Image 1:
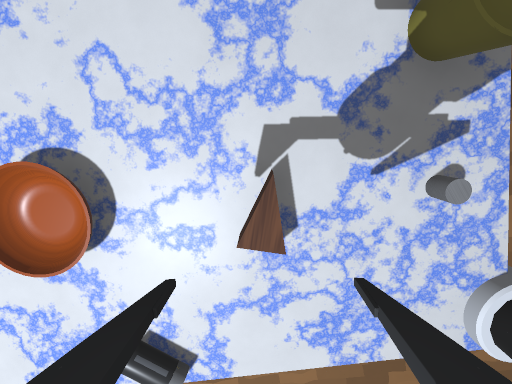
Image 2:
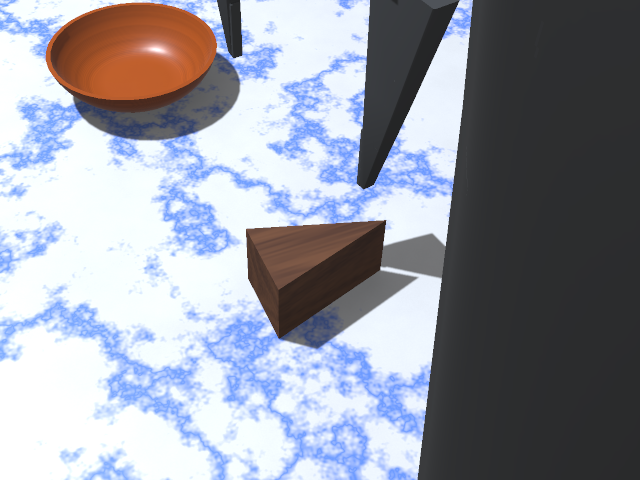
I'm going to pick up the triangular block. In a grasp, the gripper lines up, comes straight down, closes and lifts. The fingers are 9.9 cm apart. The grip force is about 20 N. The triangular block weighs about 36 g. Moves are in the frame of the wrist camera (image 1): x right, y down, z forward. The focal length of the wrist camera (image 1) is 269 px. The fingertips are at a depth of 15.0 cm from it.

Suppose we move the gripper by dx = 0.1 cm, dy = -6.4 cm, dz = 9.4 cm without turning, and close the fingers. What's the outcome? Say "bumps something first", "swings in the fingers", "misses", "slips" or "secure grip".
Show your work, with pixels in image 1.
Open fingertips: (207, 177) and (316, 176)
Their height above the table: 2.0 cm
Way in: clear.
The fingers overlap it by 2.0 cm from their tips.
Width at the pads: 0.4 cm
Once gripped, the pads press on it about 20° from head-on.
Weight: about 36 g
Center of mass: (264, 219), 4.1 cm horizontally from the middle of where it's gripped
The pads can hold that.
Answer: secure grip

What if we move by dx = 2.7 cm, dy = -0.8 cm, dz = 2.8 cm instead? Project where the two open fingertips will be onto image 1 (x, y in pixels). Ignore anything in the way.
(228, 256) and (378, 254)

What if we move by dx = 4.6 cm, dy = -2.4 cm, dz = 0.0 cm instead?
(258, 239) and (437, 237)
